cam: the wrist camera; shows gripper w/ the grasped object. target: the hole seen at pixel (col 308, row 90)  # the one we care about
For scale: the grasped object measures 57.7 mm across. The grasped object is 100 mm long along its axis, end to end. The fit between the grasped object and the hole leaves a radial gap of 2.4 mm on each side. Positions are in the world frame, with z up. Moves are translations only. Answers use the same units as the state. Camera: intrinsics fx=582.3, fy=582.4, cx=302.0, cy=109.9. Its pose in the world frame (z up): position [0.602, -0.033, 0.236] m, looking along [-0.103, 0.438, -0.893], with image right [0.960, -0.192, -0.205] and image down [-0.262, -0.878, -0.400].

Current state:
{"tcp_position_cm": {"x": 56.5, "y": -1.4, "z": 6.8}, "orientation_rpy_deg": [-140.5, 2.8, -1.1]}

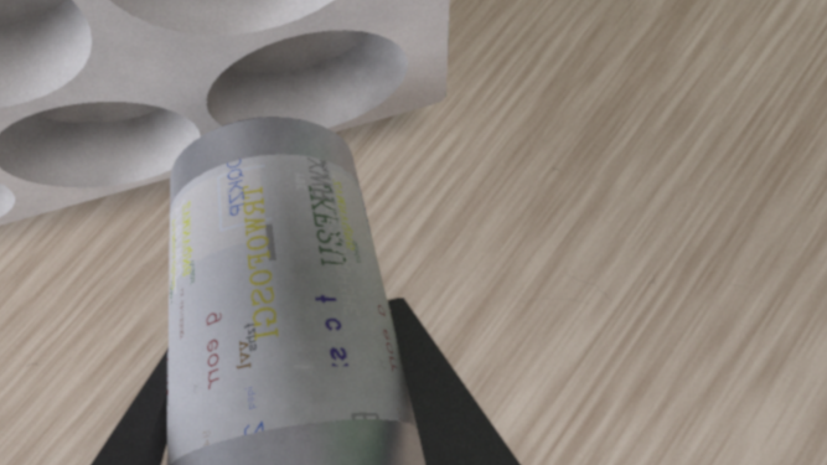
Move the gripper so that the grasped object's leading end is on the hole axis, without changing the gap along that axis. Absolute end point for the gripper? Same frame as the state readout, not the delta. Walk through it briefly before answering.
Now at {"x": 56.5, "y": -1.4, "z": 6.8}
Move by {"x": 2.1, "y": 0.0, "z": 1.4}
x: 56.5 + 2.1 = 58.6
y: -1.4 + 0.0 = -1.4
z: 6.8 + 1.4 = 8.2
Final answer: {"x": 58.6, "y": -1.4, "z": 8.2}
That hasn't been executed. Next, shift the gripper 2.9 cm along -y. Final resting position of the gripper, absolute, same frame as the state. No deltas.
{"x": 56.5, "y": -4.3, "z": 6.8}
